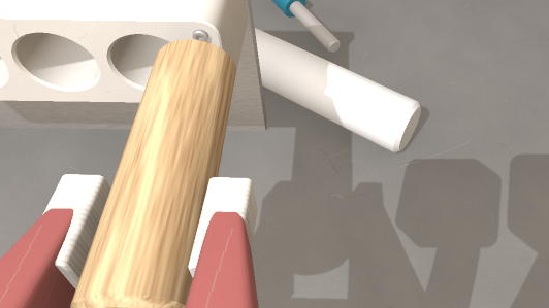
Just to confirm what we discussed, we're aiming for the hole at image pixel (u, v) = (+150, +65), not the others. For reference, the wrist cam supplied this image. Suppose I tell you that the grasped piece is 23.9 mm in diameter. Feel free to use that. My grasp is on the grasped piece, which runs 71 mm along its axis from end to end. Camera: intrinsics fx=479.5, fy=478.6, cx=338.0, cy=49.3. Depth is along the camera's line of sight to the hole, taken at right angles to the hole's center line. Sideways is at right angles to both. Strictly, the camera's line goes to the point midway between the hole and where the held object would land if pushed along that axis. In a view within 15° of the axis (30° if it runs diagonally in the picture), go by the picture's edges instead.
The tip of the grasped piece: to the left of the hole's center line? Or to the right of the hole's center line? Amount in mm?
Right, 12.9 mm
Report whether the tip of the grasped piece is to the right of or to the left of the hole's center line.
Right
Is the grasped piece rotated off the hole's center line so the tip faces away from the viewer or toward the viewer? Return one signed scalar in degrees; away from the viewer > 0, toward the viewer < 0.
-2
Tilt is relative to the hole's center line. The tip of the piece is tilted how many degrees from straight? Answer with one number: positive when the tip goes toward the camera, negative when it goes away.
+2°
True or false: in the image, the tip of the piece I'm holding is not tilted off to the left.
False
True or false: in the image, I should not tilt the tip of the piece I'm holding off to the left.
True
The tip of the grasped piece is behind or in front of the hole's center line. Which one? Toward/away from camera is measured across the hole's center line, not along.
In front
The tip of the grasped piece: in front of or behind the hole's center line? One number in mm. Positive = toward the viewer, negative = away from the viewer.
10.0
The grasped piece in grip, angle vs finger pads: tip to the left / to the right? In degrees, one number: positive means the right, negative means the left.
-2
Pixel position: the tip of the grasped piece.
(197,62)
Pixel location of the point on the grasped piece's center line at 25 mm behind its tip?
(180,130)
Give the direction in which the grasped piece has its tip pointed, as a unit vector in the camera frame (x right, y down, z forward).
[-0.01, -0.72, 0.69]
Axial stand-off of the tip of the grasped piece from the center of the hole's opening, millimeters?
2.0 mm
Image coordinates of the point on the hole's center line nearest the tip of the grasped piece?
(148,69)
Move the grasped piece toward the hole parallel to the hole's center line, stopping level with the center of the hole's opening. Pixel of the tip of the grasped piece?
(199,57)
